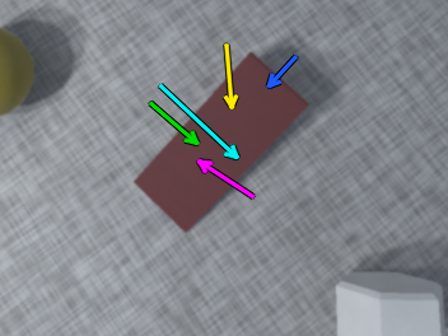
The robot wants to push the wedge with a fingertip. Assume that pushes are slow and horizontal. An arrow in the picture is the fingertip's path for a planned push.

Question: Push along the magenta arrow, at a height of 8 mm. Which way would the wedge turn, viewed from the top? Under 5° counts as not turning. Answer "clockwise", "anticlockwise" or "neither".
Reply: clockwise
